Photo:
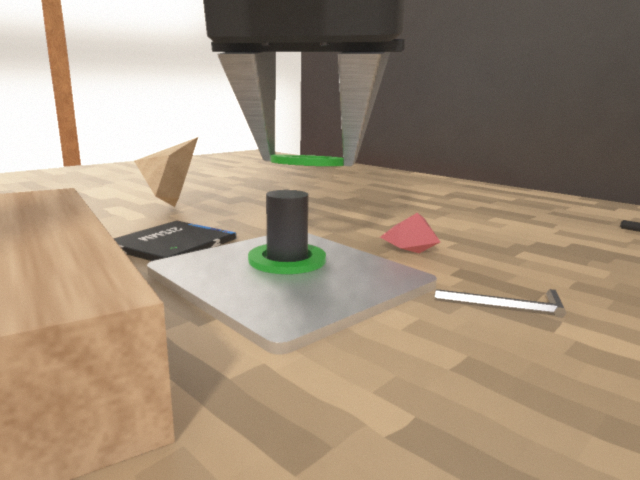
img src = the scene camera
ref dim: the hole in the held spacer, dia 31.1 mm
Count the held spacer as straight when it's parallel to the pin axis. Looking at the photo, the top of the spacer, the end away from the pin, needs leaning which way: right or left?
left
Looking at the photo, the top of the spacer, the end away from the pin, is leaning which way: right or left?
right
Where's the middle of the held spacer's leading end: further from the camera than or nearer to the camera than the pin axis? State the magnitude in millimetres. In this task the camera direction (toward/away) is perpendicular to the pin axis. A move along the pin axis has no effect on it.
Hard to tell from this view: probably between 23.0 mm further and 36.0 mm further. I'd look again from closer, or from another side.
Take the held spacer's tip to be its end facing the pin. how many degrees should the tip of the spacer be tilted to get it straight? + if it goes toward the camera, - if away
-5°
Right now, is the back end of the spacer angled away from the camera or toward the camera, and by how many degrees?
Away from the camera, 5 degrees
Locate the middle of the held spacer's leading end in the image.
x=308, y=163
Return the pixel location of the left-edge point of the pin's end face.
x=266, y=193
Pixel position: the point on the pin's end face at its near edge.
x=286, y=198
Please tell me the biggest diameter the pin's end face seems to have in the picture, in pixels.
42
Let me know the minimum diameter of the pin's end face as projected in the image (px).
9
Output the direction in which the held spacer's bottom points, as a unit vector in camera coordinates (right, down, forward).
[-0.05, 0.98, 0.20]
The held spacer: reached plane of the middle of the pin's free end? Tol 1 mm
No
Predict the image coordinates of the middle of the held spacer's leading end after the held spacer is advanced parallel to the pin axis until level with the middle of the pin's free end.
x=307, y=185
